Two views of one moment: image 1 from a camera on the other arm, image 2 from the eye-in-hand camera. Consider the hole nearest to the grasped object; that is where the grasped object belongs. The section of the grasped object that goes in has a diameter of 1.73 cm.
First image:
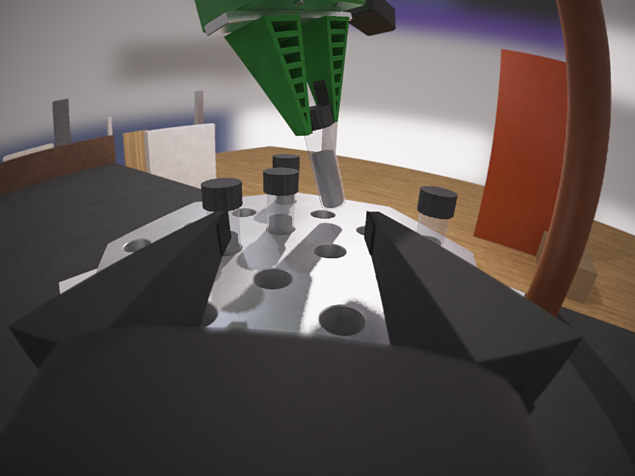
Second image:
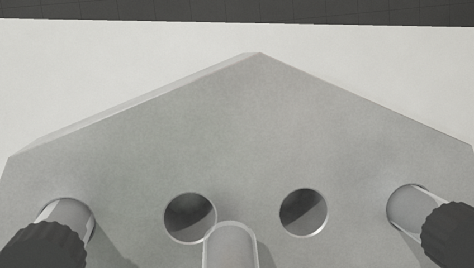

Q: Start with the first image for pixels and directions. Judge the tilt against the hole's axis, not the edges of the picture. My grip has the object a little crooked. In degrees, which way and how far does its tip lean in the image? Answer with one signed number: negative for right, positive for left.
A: -15°
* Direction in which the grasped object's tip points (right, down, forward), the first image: [0.22, 0.83, 0.52]
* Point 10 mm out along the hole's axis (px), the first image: (323, 201)
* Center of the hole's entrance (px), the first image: (323, 214)
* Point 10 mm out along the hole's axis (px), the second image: (191, 229)
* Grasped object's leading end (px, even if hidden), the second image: (229, 240)
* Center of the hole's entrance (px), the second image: (189, 218)
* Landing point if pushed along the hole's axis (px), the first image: (332, 220)
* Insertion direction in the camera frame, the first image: [-0.05, 0.91, 0.42]

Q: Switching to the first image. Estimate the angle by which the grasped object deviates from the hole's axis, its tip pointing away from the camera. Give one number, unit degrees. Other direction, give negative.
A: 8

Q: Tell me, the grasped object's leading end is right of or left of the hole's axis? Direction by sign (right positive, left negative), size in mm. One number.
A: 7.2

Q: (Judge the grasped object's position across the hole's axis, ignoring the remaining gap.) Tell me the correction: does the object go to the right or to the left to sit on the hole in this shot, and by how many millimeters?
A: To the left, 7.2 millimeters
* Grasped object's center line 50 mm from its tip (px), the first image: (317, 134)
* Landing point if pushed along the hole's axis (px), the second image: (225, 227)
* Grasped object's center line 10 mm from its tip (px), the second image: (230, 260)
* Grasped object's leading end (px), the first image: (333, 204)

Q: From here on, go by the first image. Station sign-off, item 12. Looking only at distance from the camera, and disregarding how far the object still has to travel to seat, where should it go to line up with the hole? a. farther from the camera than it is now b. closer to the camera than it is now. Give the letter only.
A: a

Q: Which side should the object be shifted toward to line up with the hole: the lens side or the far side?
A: the far side

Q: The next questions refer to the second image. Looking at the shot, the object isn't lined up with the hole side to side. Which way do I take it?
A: Left

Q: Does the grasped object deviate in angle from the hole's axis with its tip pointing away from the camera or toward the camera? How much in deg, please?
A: Toward, 14°
